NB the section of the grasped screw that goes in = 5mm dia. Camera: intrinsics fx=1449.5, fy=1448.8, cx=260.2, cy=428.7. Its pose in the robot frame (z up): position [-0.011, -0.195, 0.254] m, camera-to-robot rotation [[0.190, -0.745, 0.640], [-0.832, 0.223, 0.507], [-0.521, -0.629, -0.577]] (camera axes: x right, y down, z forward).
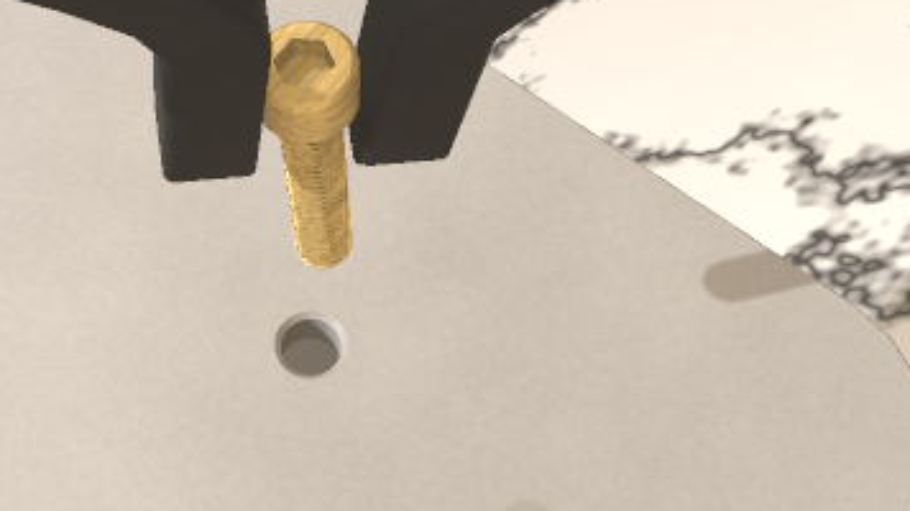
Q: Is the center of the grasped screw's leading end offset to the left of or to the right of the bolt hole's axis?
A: right
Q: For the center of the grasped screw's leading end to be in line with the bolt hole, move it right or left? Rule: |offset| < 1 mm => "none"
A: none
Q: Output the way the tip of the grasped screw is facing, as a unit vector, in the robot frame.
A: [0.34, 0.47, -0.81]
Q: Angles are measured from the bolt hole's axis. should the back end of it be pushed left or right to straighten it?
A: right
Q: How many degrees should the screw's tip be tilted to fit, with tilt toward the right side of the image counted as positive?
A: -5°
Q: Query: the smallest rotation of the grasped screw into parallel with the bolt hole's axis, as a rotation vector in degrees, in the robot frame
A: [5, -2, 1]
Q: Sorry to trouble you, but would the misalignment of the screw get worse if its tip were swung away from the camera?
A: No
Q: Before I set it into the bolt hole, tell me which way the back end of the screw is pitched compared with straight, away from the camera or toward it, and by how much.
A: Away from the camera by 2°
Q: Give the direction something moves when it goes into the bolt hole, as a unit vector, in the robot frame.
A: [0.37, 0.54, -0.76]
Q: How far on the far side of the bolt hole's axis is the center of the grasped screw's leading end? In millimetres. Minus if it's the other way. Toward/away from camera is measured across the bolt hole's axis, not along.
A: -3
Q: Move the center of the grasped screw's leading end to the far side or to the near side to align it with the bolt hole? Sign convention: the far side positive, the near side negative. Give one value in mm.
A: +3
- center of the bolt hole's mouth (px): (311, 344)
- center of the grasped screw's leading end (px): (323, 245)
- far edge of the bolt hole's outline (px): (312, 316)
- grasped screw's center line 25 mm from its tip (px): (305, 78)
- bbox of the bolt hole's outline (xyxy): [280, 316, 341, 373]
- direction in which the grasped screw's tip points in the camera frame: [0.09, 0.36, 0.93]
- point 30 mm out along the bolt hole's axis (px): (318, 215)
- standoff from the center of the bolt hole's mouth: 30 mm
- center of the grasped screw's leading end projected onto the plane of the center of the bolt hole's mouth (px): (315, 367)
